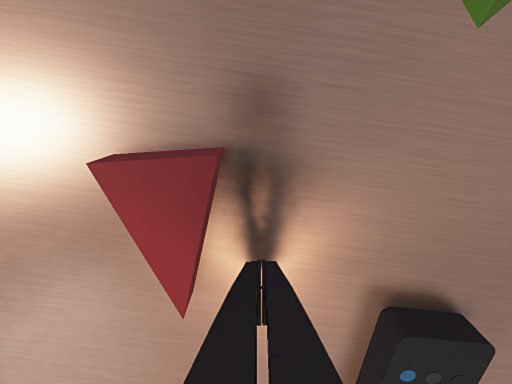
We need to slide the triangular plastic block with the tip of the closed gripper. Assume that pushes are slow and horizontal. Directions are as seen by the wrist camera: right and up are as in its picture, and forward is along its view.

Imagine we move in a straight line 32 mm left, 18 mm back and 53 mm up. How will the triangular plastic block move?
It slides, and turns counterclockwise by about 30° (seen from above).

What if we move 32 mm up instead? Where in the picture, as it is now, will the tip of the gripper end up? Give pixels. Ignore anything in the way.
(261, 201)

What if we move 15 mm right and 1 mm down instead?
(296, 277)

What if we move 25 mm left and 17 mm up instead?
(203, 235)
